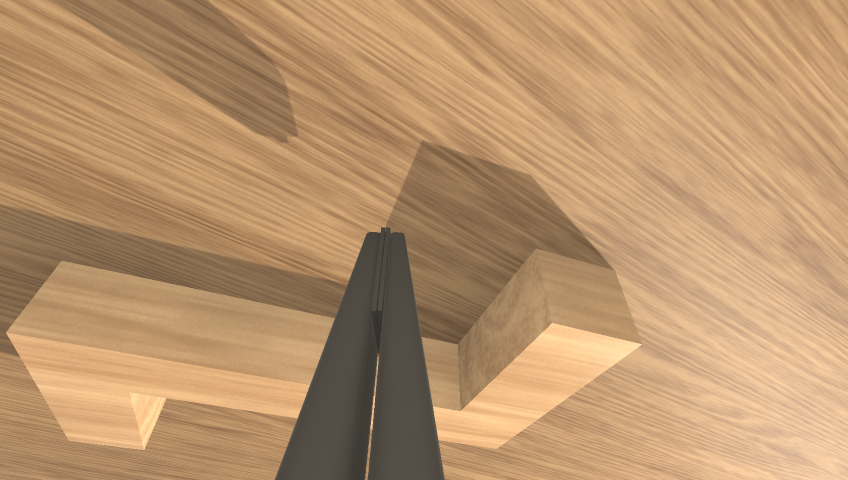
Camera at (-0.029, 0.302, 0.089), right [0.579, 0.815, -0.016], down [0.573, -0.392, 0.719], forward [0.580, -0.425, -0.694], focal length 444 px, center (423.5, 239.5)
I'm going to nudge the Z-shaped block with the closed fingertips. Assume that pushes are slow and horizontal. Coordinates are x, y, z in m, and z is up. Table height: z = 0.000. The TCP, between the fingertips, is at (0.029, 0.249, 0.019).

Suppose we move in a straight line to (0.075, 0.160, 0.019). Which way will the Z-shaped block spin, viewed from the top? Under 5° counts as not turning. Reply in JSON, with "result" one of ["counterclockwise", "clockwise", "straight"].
{"result": "straight"}
